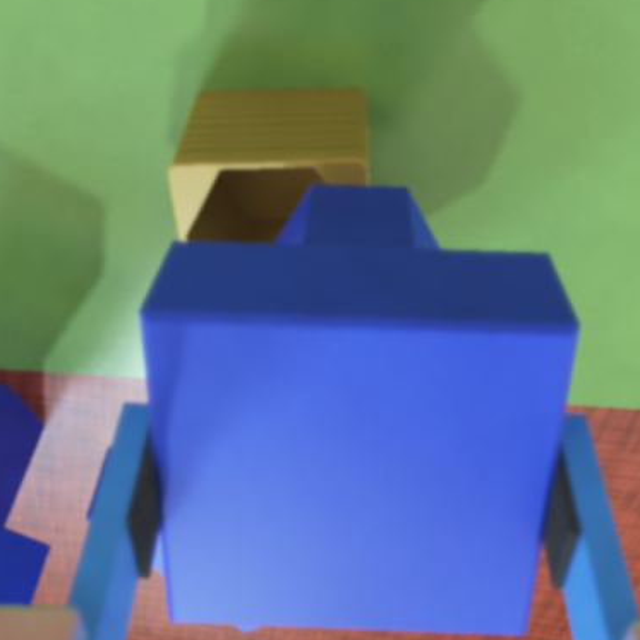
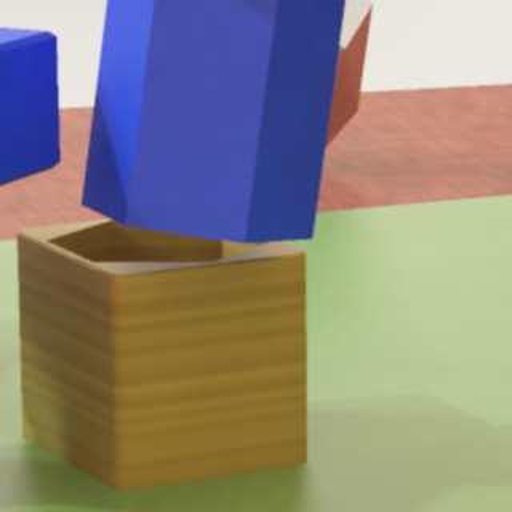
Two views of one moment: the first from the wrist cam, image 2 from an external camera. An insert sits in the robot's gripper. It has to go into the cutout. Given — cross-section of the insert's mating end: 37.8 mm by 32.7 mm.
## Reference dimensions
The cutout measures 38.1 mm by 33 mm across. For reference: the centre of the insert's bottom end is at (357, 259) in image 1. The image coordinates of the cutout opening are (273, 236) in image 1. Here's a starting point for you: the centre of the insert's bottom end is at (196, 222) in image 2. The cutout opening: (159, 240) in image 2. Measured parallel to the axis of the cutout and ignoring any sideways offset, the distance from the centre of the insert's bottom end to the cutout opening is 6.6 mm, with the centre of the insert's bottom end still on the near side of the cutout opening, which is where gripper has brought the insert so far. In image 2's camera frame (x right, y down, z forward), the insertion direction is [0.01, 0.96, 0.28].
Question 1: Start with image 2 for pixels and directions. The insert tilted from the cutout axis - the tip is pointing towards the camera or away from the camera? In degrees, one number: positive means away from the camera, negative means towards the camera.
-4

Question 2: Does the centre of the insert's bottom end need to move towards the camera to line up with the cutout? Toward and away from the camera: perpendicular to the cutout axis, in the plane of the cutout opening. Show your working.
Image 2: tip at (196, 222), cutout at (159, 240)
Image 1: tip at (357, 259), cutout at (273, 236)
Let g be the gap along the axis, d the offset away from image 2's camera, and s the offset to the right in image 2
s ≈ 6.1 mm
In image 2 it looks 2.9 mm out along the axis: 0.98 g + 0.21 d = 2.9
In image 1 it looks 17.7 mm across the axis (right is positive): -0.97 d + 0.25 s = 17.7
Solving: g = 6.5 mm, d = -16.7 mm
Final answer: No

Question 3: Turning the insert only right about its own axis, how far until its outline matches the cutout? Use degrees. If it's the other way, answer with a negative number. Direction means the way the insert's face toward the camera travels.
3

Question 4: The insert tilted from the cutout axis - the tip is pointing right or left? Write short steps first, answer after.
Tip at (196, 222)
30 mm back along its center line: (221, 36)
If it were straight, that would be at (193, 36)
The difference has a component of 27.4 px right
At about 6.31 px/mm, that's 27.4 / 6.31 = 4.3 mm
Its tail end leans asin(4.3 / 30) = 8° that way, so its tip points left
Final answer: Left
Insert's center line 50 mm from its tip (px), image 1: (354, 397)
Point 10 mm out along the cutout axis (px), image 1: (269, 263)
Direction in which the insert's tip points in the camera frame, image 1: [0.03, -0.46, 0.89]
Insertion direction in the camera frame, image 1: [0.02, -0.60, 0.80]
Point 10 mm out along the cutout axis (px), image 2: (158, 181)
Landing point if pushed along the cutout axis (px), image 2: (197, 262)
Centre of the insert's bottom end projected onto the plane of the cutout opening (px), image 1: (357, 241)

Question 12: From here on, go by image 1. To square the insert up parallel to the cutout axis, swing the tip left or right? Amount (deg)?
Left, 1 degree
